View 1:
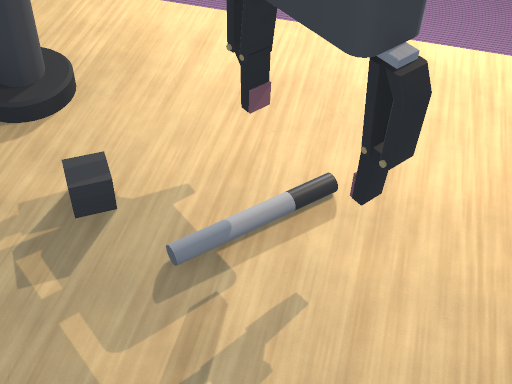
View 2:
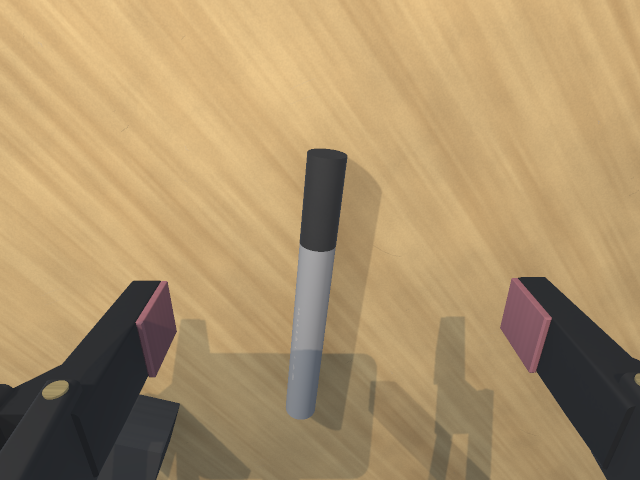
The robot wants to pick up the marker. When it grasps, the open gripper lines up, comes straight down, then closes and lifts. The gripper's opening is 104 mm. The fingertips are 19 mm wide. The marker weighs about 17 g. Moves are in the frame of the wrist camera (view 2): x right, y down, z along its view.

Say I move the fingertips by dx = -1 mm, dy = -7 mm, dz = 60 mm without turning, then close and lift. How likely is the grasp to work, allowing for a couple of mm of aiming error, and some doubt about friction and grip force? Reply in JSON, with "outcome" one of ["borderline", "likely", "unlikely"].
{"outcome": "likely"}

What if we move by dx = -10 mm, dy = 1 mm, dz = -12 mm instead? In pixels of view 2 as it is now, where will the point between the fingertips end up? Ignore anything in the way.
(307, 314)

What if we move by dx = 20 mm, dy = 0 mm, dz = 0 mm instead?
(403, 304)

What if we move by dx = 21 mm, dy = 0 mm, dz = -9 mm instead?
(412, 309)

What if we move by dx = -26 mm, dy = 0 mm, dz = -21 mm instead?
(243, 317)
